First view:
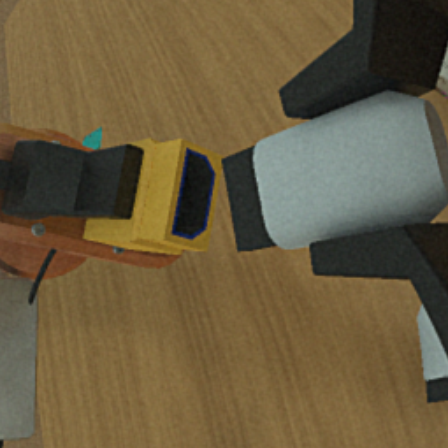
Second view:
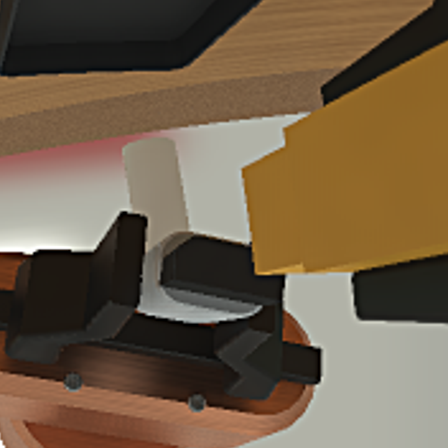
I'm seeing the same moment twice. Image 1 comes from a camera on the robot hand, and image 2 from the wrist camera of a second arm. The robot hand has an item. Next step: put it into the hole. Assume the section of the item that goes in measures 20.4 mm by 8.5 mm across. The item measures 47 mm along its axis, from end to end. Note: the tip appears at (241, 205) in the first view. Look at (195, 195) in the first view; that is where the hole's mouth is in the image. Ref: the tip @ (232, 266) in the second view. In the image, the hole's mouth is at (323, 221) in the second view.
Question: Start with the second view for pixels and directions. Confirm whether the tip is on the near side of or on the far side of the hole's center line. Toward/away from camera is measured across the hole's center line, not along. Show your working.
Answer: The second view: tip at (232, 266), hole at (323, 221)
The first view: tip at (241, 205), hole at (195, 195)
Let g be the gap along the axis, d the offset away from the second view's camera, and s the offset downward in the second view
s ≈ 2.7 mm
In the second view it looks 17.4 mm out along the axis: 0.65 g - 0.76 d + 0.02 s = 17.4
In the first view it looks 10.1 mm out along the axis: 0.64 g + 0.38 d - 0.67 s = 10.1
Solving: g = 21.3 mm, d = -4.6 mm
Answer: near side
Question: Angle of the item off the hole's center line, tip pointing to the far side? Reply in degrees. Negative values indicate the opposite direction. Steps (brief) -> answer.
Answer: Tip at (232, 266)
30 mm back along its center line: (188, 284)
If it were straight, that would be at (158, 287)
The difference has a component of 27.7 px to the far side
At about 4.17 px/mm, that's 27.7 / 4.17 = 6.6 mm
Its back end leans asin(6.6 / 30) = 13° that way, so its tip points to the near side
Answer: -13
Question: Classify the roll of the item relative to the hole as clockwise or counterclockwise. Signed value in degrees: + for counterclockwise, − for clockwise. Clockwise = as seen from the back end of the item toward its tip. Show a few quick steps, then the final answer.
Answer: Across its tip, its midline runs from (228, 291) to (235, 242)
Matched to the hole, that would run from (234, 291) to (229, 242)
So it's rolled about 15° counterclockwise
Answer: 15
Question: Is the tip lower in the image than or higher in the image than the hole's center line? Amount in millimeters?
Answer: lower, 2.7 mm
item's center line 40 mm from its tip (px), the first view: (406, 157)
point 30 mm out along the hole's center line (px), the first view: (283, 193)
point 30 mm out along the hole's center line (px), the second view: (223, 253)
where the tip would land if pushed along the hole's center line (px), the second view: (307, 246)
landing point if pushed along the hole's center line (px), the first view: (182, 206)
